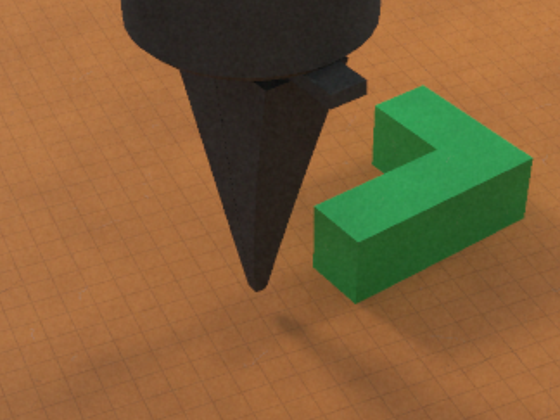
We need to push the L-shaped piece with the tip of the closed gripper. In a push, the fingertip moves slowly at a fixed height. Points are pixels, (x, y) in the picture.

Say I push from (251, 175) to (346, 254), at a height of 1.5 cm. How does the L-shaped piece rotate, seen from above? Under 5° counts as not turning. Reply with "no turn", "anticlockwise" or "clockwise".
anticlockwise
